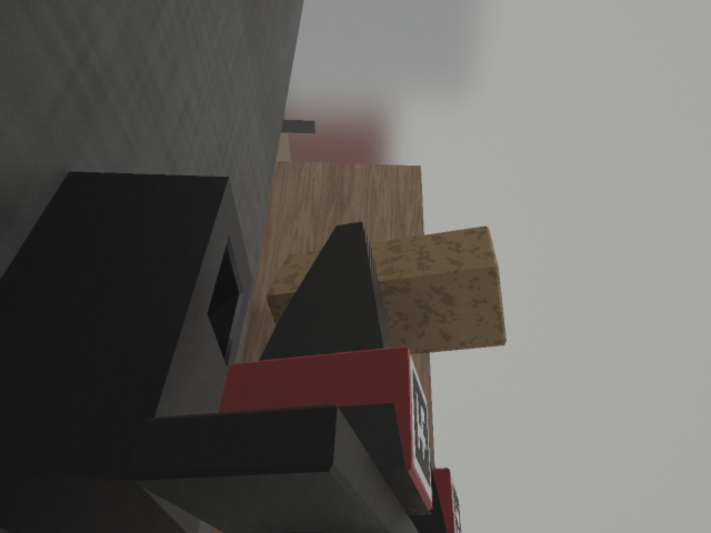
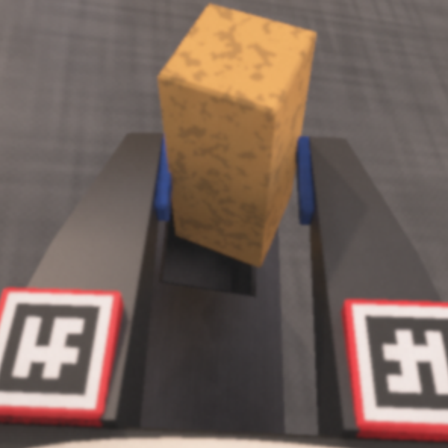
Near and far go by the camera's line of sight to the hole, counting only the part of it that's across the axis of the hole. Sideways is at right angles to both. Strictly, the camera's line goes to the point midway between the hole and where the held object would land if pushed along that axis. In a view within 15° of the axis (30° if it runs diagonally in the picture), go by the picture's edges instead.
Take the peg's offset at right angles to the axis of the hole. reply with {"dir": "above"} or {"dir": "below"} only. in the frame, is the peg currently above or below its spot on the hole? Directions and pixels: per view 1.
{"dir": "below"}
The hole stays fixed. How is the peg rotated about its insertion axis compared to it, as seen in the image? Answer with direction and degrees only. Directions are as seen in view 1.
clockwise 21 degrees
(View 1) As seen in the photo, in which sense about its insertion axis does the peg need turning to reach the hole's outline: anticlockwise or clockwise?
anticlockwise
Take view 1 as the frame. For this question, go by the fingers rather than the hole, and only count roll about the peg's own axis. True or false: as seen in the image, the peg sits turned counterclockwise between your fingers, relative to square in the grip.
False
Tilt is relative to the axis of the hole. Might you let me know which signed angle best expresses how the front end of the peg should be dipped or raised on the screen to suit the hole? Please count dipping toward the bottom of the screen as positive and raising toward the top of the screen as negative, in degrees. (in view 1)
-9°
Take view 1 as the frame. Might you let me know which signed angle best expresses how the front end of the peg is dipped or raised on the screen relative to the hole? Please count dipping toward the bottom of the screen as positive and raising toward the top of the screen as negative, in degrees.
+9°
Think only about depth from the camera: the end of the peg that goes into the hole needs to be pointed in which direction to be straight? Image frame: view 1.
Toward the camera
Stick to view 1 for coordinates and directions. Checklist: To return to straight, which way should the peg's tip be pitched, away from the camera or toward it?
The tip should be pitched 13° toward the camera.
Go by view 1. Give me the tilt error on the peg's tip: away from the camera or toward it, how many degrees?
Away from the camera, 13°
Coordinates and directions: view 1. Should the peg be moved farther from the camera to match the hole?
No
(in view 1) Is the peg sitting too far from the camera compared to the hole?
Yes
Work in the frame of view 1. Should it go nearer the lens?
Yes
